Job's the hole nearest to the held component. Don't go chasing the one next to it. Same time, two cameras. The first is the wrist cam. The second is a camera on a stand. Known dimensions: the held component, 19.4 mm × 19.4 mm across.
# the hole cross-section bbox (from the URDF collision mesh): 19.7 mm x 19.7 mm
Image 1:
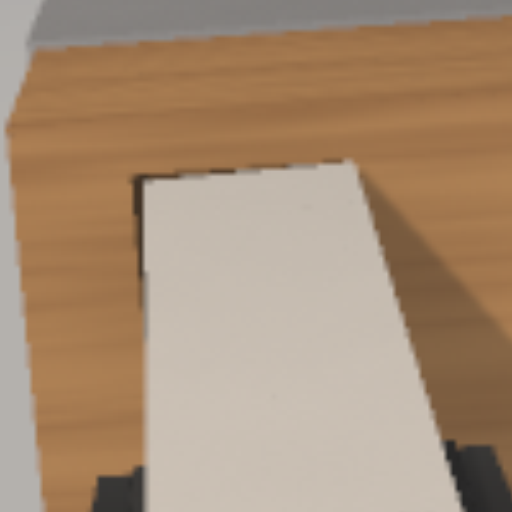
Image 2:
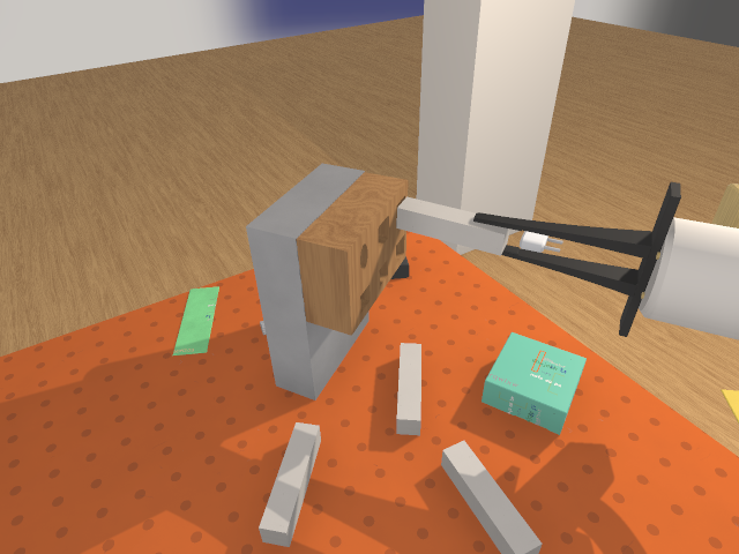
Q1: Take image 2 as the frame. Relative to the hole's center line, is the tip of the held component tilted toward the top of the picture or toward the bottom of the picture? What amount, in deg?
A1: 2 degrees up
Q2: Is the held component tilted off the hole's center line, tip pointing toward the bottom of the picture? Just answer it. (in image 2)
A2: No
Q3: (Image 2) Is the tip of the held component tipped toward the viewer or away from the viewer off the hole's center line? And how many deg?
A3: 1 degree away
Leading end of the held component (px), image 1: [257, 271]
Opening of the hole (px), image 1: [243, 270]
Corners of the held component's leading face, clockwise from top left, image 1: [143, 181], [353, 161], [367, 359], [164, 378]
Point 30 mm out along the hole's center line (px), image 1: [247, 367]
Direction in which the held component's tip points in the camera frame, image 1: [-0.03, -0.35, 0.94]
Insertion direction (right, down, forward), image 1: [0.01, -0.32, 0.95]
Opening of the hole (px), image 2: [400, 210]
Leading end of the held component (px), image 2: [401, 212]
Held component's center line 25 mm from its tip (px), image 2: [430, 219]
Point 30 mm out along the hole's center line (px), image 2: [435, 217]
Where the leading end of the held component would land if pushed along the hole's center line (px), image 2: [400, 212]
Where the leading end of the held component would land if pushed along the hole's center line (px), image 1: [257, 269]
